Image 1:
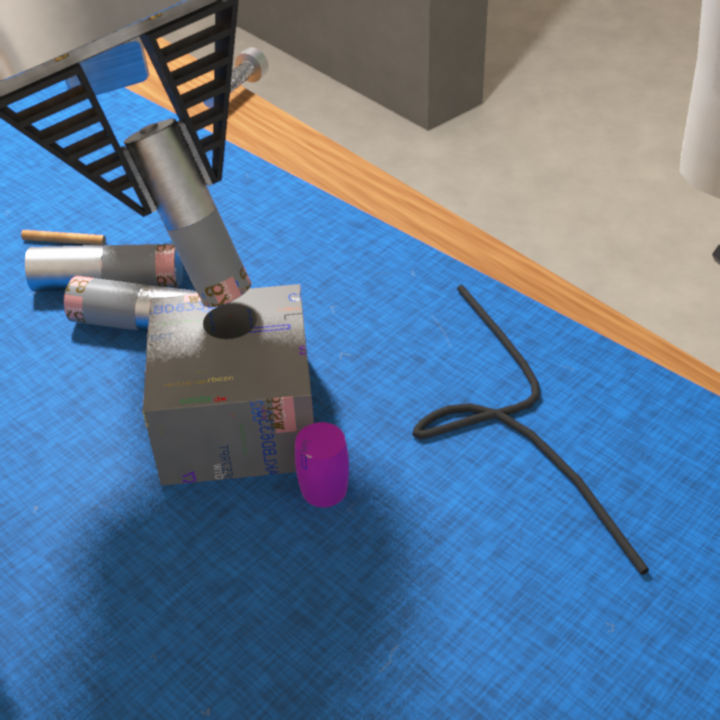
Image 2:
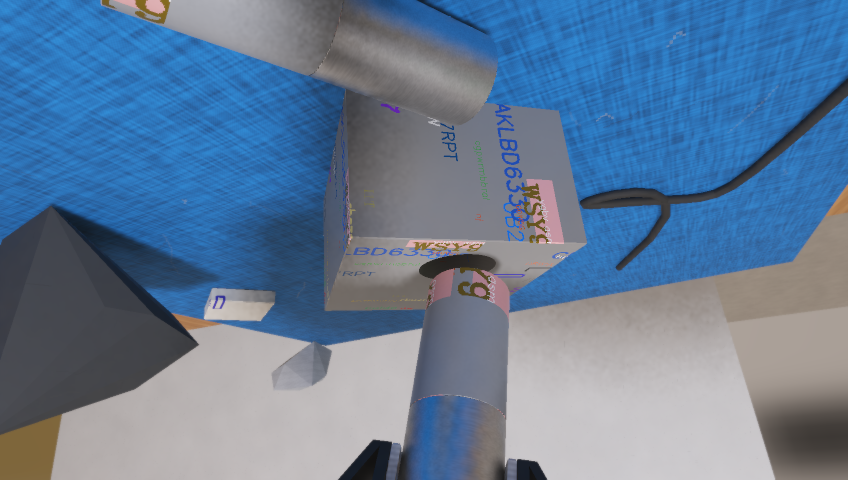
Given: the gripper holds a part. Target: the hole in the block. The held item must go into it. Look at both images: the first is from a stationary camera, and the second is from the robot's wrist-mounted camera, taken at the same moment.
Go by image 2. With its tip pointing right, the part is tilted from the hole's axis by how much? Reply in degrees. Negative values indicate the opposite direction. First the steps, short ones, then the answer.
Tip at (468, 292)
30 mm back along its center line: (458, 400)
If it were straight, that would be at (483, 413)
The difference has a component of 22.3 px left
At about 4.34 px/mm, that's 22.3 / 4.34 = 5.1 mm
Its back end leans asin(5.1 / 30) = 10° that way, so its tip points right
Answer: 10
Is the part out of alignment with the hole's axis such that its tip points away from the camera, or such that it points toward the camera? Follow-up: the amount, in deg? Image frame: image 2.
Away, 23°
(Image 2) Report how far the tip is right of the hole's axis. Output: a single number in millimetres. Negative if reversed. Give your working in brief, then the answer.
Tip at (468, 292), hole at (457, 267)
Gap along the axis ≈ 8.9 mm
Pushed straight in, it lands at (465, 260)
Its miss has a component of 8.7 px right
Scale that way ≈ 3.67 px/mm
Offset = 8.7 / 3.67 = 2.4 mm
Answer: 2.4
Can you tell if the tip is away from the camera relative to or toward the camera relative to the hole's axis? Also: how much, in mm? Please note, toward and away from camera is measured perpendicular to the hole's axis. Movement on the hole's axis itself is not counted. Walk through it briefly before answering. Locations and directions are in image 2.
Image 2: tip at (468, 292), hole at (457, 267)
Image 1: tip at (227, 294), hole at (229, 321)
Let g be the gap along the axis, d the offset away from image 2's camera, and s the offset to the right in image 2
s ≈ 2.4 mm
In image 2 it looks 6.7 mm out along the axis: 0.95 g + 0.31 d = 6.7
In image 1 it looks 10.6 mm out along the axis: 0.76 g - 0.62 d + 0.18 s = 10.6
Solving: g = 8.9 mm, d = -5.5 mm
Answer: Toward, 5.5 mm
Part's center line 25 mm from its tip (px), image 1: (200, 238)
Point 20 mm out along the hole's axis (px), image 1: (223, 281)
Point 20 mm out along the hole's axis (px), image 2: (465, 339)
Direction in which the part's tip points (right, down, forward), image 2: [0.14, -0.72, 0.68]
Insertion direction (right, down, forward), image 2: [-0.08, -0.93, 0.37]
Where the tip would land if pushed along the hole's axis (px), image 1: (230, 311)
